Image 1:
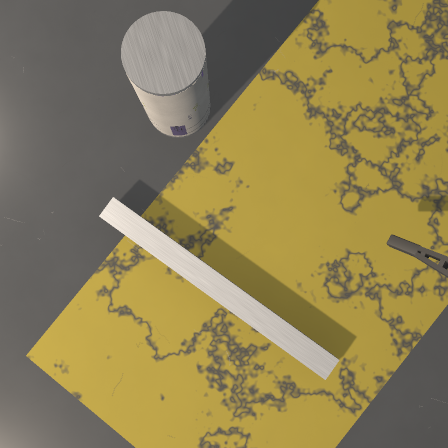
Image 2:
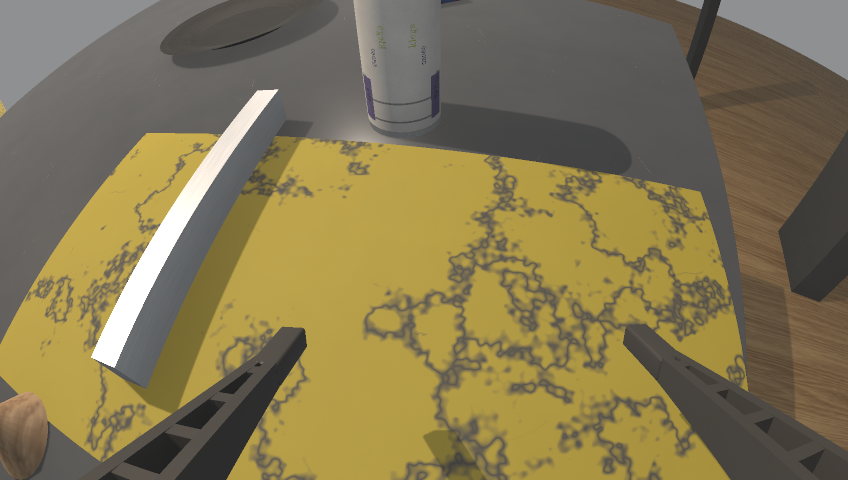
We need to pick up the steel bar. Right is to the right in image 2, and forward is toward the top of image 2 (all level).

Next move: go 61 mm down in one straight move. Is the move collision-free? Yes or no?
No
